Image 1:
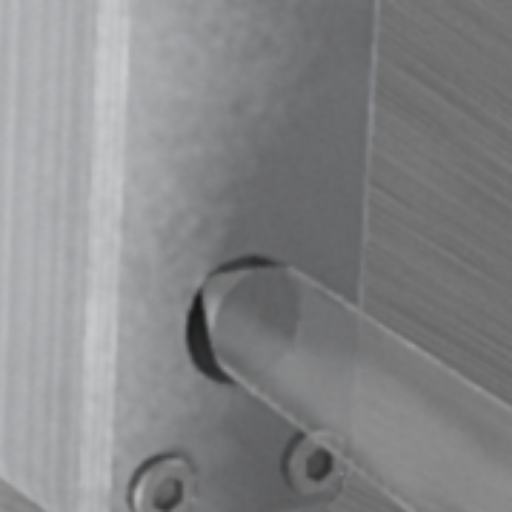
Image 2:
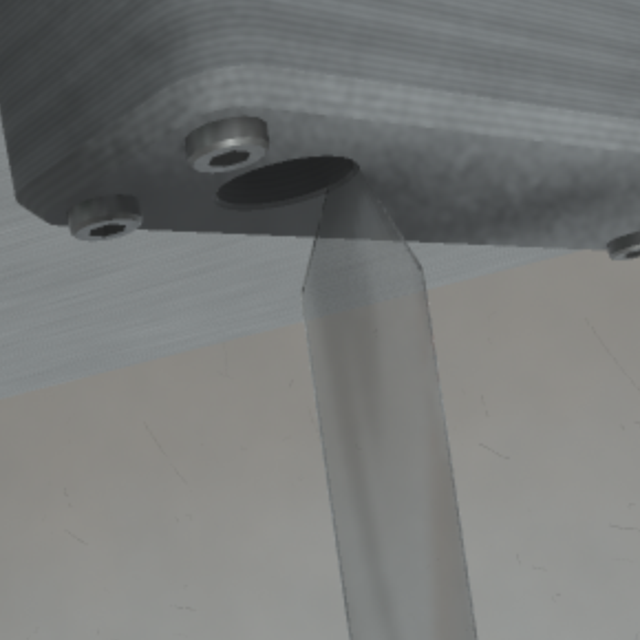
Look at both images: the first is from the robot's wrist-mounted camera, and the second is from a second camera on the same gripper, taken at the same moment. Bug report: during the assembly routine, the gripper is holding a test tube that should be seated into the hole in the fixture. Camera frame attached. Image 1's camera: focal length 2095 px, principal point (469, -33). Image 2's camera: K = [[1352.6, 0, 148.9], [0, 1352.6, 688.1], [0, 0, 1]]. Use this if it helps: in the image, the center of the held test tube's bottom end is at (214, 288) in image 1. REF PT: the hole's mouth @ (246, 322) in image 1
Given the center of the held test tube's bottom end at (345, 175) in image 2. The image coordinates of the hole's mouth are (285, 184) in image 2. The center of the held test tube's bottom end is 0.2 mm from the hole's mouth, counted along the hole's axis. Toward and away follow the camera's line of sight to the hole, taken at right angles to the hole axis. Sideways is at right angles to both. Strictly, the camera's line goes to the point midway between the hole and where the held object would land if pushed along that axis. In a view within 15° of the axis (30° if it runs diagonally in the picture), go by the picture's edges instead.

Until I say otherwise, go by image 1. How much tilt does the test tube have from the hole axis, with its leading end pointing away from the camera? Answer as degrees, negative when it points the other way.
0
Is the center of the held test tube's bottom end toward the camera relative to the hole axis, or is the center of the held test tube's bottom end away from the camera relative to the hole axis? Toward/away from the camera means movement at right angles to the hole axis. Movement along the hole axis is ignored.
toward
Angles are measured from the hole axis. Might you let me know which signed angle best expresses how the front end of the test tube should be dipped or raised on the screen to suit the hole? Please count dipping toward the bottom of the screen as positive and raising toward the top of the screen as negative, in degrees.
+5°
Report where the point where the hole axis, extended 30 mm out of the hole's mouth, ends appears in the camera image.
(494, 444)
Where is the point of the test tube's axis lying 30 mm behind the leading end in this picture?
(441, 446)
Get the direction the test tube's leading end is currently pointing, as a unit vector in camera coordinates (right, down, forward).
[-0.56, -0.20, 0.80]
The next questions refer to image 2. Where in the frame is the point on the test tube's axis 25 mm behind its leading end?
(396, 525)
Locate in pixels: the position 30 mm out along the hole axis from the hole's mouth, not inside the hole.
(356, 603)
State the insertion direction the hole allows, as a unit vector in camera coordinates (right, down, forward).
[-0.17, -0.98, -0.05]
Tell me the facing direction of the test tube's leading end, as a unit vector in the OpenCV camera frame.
[-0.14, -0.99, 0.03]
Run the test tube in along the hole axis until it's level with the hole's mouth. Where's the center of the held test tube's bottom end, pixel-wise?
(345, 171)
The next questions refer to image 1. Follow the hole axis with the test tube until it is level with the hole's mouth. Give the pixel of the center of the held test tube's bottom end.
(213, 287)
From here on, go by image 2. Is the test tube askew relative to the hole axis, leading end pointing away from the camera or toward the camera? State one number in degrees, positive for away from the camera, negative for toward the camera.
5
